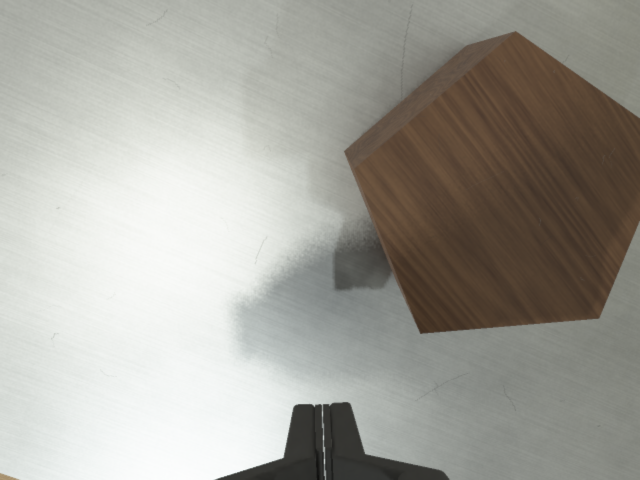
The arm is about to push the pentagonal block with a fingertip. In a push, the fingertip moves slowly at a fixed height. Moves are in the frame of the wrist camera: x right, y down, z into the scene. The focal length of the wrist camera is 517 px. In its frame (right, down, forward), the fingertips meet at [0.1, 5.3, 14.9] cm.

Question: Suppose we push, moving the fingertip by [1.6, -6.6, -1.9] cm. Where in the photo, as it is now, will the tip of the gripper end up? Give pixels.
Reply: [387, 188]

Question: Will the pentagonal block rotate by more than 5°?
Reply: Yes
